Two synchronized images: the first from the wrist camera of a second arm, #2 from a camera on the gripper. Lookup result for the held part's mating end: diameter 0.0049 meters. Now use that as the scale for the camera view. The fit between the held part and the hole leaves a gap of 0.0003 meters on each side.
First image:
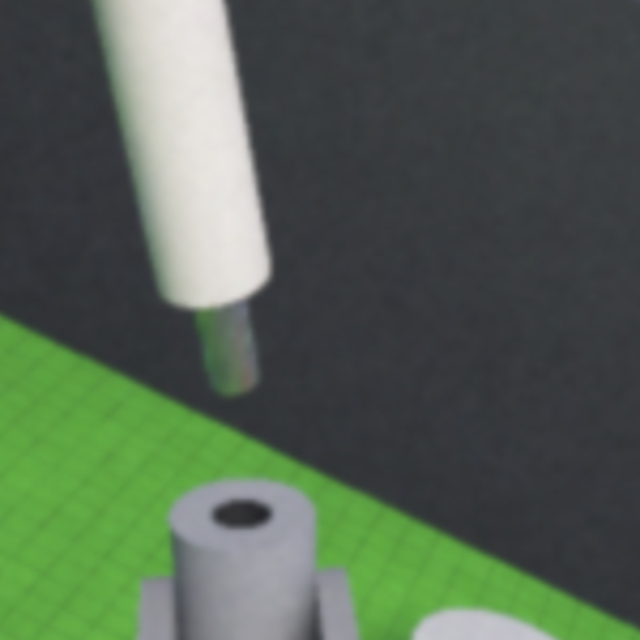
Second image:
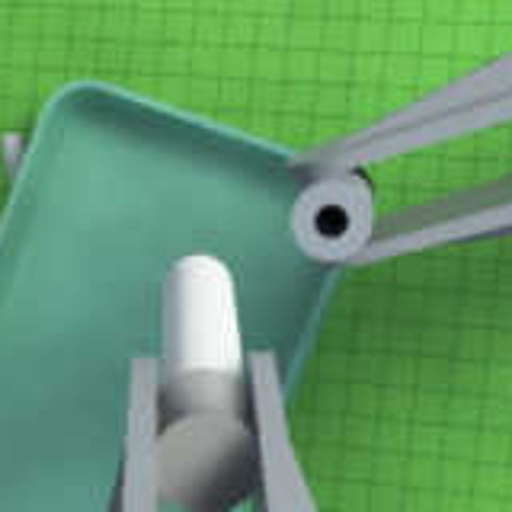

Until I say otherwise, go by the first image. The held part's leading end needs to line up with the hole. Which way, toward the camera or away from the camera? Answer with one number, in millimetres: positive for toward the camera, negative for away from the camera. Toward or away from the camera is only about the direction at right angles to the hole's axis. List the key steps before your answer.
Leading end at (235, 381), hole at (242, 514)
Gap along the axis ≈ 2.2 mm
Pushed straight in, it lands at (236, 401)
Its miss has a component of 112.8 px away from the camera
Scale that way ≈ 4.97 px/mm
Offset = 112.8 / 4.97 = 22.7 mm
So: 22.7
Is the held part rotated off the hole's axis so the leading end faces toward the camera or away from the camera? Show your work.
If it were straight, the held part would be seen about 65° from end-on
It's seen about 58° from end-on
Its back end leans 65 - 58 = 7° toward the camera, so its leading end points away from the camera
So: away
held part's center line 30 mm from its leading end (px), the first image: (176, 89)
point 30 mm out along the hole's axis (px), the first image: (230, 178)
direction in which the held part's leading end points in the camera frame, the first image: [0.18, 0.72, 0.67]
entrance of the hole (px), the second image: (331, 221)
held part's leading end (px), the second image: (195, 263)
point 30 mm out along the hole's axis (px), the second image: (321, 264)
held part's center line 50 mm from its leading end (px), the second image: (203, 390)
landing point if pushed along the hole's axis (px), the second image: (197, 260)
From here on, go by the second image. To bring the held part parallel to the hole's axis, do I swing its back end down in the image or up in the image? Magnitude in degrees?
up, 5°
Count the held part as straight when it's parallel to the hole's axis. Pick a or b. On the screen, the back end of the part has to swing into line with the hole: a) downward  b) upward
b
